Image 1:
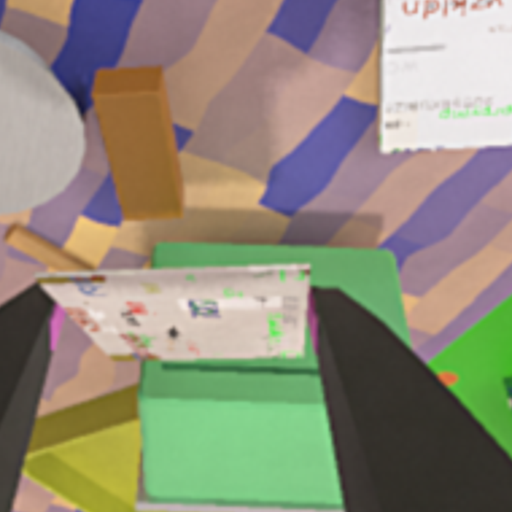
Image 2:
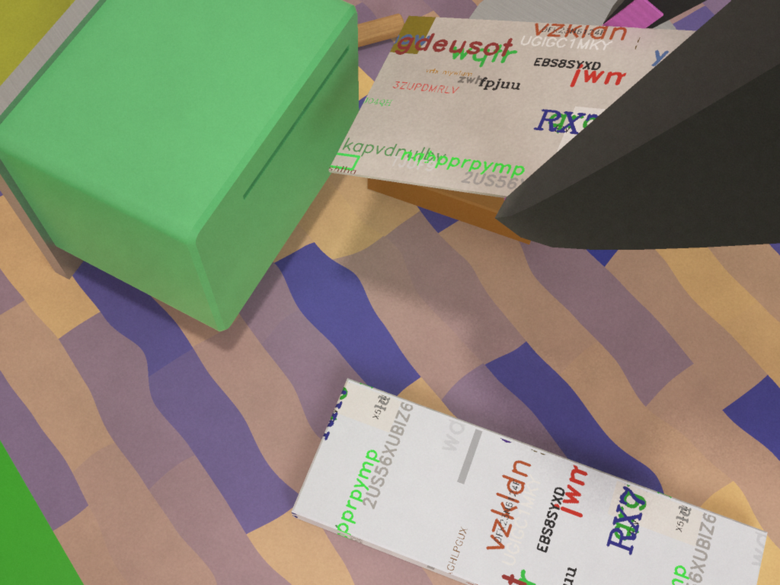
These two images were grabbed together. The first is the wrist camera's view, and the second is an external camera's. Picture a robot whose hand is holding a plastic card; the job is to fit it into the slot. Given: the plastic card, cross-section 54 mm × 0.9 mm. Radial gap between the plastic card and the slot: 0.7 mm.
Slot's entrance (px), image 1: (253, 369)
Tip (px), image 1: (207, 357)
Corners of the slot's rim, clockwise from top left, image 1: (161, 362), (345, 369), (346, 376), (160, 369)
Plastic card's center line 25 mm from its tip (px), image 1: (199, 338)
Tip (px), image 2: (370, 90)
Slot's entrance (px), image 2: (298, 119)
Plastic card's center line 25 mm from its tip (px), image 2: (454, 99)
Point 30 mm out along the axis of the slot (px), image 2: (397, 165)
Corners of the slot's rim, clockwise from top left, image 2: (349, 43), (349, 49), (244, 200), (243, 195)
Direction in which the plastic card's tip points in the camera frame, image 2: [-0.86, -0.18, 0.47]
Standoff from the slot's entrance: 14.2 mm
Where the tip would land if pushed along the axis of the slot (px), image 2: (323, 69)
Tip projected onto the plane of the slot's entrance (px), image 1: (206, 384)

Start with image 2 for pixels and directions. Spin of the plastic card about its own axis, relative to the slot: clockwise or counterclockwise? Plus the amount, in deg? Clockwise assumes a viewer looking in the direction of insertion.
Counterclockwise, 1 deg

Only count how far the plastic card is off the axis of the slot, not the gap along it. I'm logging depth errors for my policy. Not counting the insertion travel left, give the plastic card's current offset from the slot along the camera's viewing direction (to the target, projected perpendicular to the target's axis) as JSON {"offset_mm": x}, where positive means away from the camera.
{"offset_mm": 2.7}

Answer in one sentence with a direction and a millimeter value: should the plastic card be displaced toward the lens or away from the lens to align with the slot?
It should be displaced 2.7 mm toward the lens.

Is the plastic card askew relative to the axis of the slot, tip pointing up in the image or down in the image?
Down

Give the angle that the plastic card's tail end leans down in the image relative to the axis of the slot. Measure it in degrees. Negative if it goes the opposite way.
-15

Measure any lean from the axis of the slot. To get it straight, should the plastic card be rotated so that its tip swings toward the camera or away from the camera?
Toward the camera

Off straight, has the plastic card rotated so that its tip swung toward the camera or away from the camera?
Away from the camera
